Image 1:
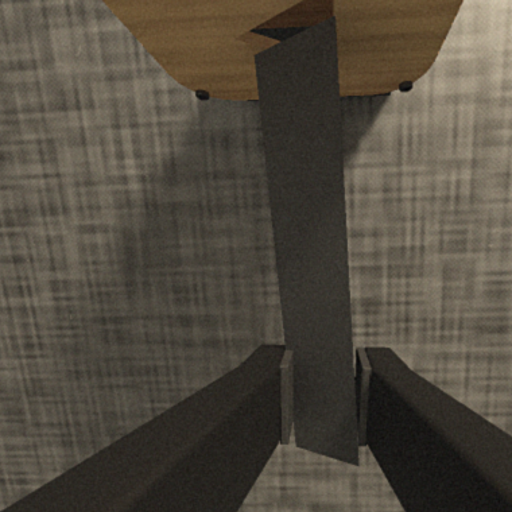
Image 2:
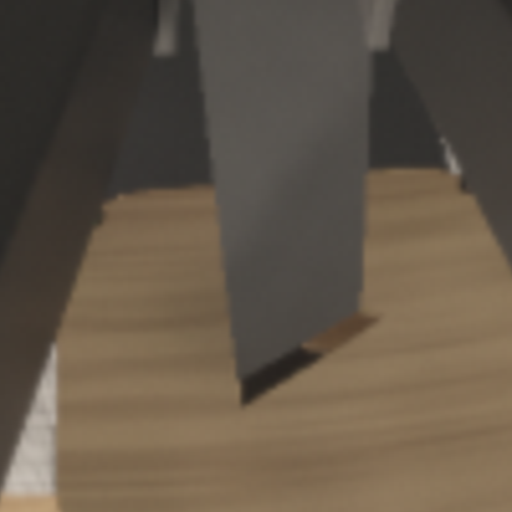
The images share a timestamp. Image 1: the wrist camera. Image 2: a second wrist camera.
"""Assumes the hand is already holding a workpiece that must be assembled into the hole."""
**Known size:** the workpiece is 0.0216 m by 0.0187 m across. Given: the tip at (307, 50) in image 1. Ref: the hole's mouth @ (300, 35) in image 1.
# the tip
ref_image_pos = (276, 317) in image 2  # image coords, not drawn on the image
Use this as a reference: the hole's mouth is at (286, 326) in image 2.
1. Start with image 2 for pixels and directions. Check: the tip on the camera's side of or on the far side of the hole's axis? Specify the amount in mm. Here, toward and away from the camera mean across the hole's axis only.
Far side, 0.2 mm

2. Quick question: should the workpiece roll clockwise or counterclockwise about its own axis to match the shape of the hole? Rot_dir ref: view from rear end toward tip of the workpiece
Counterclockwise

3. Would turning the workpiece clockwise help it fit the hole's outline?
No.

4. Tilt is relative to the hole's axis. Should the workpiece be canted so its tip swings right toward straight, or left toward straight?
Left

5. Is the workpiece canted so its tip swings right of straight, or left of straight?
Right
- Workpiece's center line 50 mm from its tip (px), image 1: (322, 267)
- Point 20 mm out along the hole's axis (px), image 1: (302, 131)
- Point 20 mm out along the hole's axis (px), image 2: (292, 264)
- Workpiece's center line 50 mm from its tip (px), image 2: (264, 109)
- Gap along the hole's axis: 2.7 mm
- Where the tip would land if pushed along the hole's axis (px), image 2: (275, 325)
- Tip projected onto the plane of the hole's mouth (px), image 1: (307, 36)

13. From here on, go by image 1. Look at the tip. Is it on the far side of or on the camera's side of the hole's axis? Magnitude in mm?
Far side, 0.3 mm
